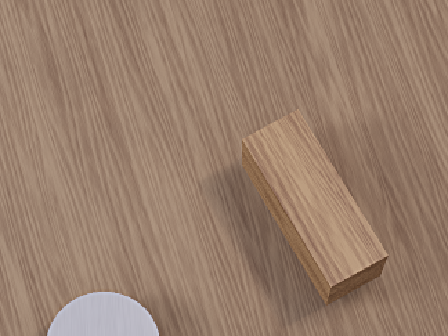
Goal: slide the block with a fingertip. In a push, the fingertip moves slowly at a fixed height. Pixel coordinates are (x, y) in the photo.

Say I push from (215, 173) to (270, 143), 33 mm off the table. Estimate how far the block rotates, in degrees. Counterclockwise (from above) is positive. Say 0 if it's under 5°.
-24

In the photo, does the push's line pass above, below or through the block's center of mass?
Above it
